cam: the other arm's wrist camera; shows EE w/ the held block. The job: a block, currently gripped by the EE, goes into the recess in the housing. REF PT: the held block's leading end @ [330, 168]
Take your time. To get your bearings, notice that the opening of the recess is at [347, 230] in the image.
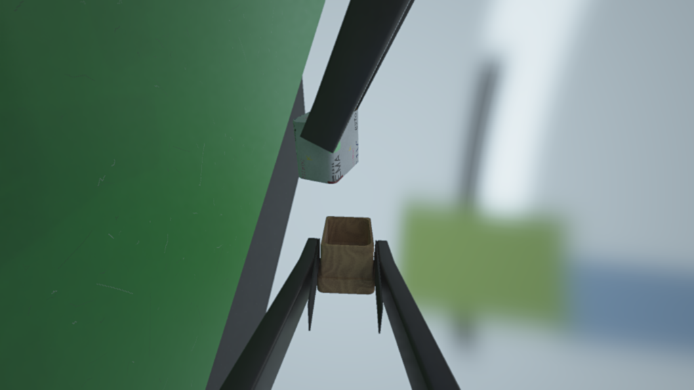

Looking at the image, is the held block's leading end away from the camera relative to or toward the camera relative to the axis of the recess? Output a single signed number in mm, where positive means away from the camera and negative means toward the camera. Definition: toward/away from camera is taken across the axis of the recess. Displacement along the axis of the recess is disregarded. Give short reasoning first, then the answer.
Leading end at [330, 168], recess at [347, 230]
Gap along the axis ≈ 28.5 mm
Pushed straight in, it lands at [329, 222]
Its miss has a component of 7.2 px away from the camera
Scale that way ≈ 0.83 px/mm
Offset = 7.2 / 0.83 = 8.7 mm
Answer: 8.7
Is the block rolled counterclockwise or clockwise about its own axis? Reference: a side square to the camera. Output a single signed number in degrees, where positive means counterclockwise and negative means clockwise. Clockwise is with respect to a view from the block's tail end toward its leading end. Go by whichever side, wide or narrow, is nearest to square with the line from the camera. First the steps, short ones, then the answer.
Across its leading end, its midline runs from [312, 165] to [348, 171]
Square to the camera, that would run from [309, 169] to [350, 167]
So it's rolled about 28° clockwise
Answer: -28
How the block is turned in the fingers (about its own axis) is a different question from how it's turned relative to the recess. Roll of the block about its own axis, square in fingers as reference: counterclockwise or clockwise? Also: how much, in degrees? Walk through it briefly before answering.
Across its leading end, its midline runs from [312, 165] to [348, 171]
Square in the fingers, that would run from [310, 168] to [350, 169]
So it's rolled about 17° clockwise
Answer: 17° clockwise
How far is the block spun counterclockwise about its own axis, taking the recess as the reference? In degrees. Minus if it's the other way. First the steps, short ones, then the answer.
Across its leading end, its midline runs from [312, 165] to [348, 171]
Matched to the recess, that would run from [309, 169] to [350, 168]
So it's rolled about 23° clockwise
Answer: -23
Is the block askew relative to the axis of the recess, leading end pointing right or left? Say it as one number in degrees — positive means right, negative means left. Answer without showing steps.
3
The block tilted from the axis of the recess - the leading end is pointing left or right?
right
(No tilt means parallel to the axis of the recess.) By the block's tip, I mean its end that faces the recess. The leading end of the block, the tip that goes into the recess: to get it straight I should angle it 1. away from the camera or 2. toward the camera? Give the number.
2
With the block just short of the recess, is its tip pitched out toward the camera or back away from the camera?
Back away from the camera
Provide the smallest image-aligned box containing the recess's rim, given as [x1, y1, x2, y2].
[323, 216, 371, 246]
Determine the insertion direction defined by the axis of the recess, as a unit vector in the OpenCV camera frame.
[-0.03, 0.94, 0.33]
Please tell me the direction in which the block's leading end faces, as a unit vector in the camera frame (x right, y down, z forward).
[0.03, 0.87, 0.49]
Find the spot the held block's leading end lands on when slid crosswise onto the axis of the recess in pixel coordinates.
[349, 173]
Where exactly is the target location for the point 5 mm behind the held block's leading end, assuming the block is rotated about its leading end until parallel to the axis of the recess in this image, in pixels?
[330, 158]
